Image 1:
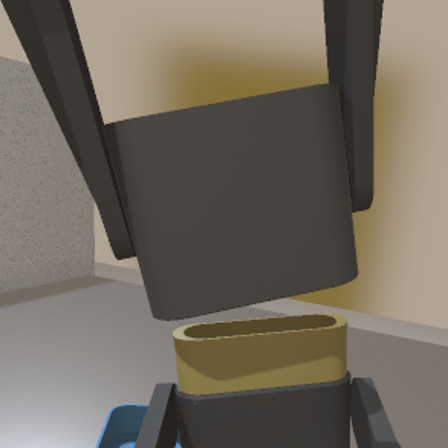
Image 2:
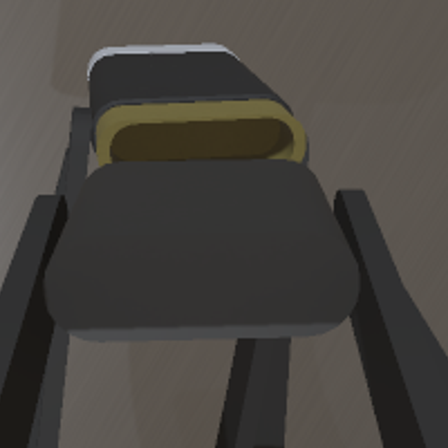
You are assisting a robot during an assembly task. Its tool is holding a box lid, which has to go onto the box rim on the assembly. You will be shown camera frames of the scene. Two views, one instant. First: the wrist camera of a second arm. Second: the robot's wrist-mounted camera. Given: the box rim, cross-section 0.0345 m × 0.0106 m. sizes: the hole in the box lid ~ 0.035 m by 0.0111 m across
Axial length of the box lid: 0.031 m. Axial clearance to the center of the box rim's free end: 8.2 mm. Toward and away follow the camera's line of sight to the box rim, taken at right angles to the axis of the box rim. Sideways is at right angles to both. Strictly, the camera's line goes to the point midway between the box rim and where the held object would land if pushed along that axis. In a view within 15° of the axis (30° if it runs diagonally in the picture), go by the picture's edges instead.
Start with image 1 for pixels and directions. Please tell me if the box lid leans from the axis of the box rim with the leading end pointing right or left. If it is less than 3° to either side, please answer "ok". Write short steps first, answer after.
Leading end at [255, 293]
30 mm back along its center line: [222, 112]
If it were straight, that would be at [246, 109]
The difference has a component of 24.4 px left
At about 6.28 px/mm, that's 24.4 / 6.28 = 3.9 mm
Its back end leans asin(3.9 / 30) = 7° that way, so its leading end points right
So: right
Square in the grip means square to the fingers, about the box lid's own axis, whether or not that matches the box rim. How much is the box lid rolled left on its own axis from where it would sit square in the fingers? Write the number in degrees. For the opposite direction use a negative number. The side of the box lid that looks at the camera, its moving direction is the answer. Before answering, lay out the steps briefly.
Across its leading end, its midline runs from [153, 315] to [355, 272]
Square in the fingers, that would run from [153, 315] to [355, 272]
So it's rolled about 0°
So: 0
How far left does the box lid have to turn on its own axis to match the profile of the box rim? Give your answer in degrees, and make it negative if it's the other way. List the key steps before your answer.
Across its leading end, its midline runs from [153, 315] to [355, 272]
Matched to the box rim, that would run from [153, 315] to [355, 272]
So it's rolled about 0°
So: 0
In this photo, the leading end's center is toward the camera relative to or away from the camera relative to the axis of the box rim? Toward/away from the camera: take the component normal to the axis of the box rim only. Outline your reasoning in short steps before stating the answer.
Image 1: leading end at [255, 293], box rim at [261, 325]
Image 2: leading end at [201, 202], box rim at [203, 148]
Let g be the gap along the axis, d the offset away from image 1's camera, and s the offset to the right in image 1
s ≈ -0.7 mm
In image 1 it looks 5.8 mm out along the axis: 0.95 g + 0.3 d = 5.8
In image 2 it looks 7.3 mm out along the axis: 0.3 g - 0.8 d + 0.53 s = 7.3
Solving: g = 8.2 mm, d = -6.5 mm
So: toward
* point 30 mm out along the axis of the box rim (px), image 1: [253, 162]
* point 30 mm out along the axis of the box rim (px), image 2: [235, 209]
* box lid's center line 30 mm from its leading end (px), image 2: [202, 283]
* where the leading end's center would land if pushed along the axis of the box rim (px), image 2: [194, 186]
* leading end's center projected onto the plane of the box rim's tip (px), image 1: [258, 336]
